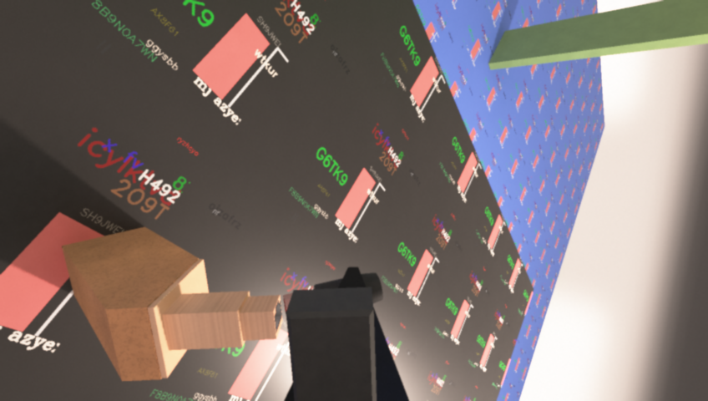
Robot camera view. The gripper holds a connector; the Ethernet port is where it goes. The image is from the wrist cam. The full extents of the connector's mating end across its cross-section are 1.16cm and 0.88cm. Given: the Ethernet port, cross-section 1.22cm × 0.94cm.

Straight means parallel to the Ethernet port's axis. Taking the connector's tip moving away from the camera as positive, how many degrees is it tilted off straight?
-8°
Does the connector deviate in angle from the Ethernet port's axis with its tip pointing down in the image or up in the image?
Down
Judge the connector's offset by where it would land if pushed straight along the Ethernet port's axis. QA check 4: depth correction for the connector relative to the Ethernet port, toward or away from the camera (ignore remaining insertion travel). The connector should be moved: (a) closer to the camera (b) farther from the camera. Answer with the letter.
b
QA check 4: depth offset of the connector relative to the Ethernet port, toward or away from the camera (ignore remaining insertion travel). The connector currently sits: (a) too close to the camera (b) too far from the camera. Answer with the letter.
a
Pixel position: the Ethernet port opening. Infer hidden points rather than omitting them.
(278, 316)
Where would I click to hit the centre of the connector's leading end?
(285, 308)
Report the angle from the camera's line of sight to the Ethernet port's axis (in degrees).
78 degrees
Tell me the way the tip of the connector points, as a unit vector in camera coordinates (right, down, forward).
[-0.97, 0.18, -0.19]
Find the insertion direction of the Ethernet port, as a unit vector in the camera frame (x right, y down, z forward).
[-1.00, 0.04, 0.00]
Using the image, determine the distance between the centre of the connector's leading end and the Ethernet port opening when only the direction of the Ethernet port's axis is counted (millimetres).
5.5 mm
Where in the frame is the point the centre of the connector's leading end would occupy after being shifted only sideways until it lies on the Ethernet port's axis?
(289, 315)
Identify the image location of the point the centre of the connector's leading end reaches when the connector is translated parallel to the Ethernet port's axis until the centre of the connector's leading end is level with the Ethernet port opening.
(273, 308)
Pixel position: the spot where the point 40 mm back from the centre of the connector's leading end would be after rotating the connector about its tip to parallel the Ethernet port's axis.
(370, 304)
